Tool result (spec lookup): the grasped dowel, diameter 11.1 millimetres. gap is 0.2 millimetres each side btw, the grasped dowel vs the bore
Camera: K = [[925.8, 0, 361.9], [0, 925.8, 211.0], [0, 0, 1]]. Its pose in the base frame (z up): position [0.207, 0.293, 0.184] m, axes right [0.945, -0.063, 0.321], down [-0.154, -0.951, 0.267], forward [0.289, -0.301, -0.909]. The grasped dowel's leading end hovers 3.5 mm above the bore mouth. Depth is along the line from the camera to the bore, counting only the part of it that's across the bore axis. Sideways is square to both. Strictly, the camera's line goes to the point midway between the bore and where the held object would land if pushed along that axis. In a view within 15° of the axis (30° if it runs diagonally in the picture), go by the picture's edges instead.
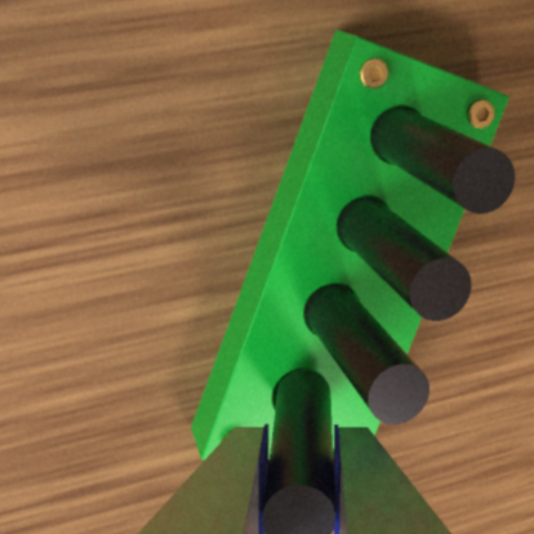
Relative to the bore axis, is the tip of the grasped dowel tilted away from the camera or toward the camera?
Away
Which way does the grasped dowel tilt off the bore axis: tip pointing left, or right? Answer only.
Right
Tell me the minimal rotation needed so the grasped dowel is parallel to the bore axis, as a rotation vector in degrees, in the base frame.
[8, 15, 0]
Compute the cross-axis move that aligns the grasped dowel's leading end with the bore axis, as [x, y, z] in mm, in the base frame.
[0.0, -1.6, 0.0]
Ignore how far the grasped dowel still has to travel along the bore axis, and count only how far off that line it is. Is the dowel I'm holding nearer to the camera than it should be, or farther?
It's nearer than it should be.
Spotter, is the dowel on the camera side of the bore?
Yes
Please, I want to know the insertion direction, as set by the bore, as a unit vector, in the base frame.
[0.00, 0.00, -1.00]
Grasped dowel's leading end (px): [304, 395]
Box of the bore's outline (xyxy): [273, 369, 326, 419]
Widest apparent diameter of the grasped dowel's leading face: 54 px
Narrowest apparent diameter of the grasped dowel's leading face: 51 px
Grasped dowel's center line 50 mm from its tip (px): [299, 515]
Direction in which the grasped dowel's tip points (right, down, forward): [-0.05, -0.17, 0.98]
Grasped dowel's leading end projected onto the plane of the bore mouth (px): [299, 387]
